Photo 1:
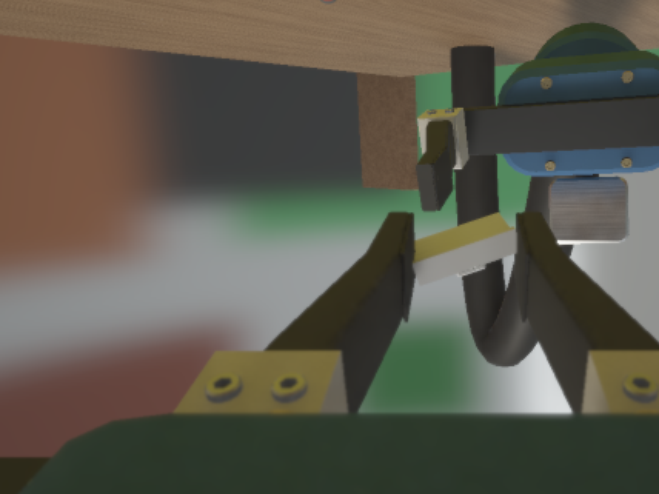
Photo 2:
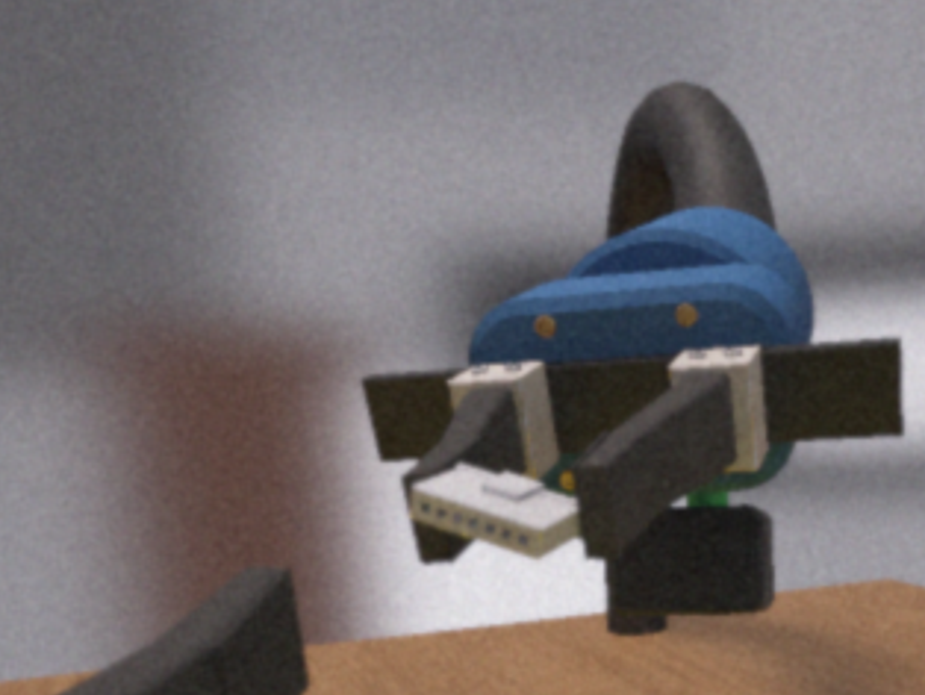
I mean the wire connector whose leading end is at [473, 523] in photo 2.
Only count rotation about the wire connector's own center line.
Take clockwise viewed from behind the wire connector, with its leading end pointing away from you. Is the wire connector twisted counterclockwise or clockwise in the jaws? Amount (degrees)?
17° counterclockwise
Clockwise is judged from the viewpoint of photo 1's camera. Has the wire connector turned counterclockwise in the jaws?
Yes
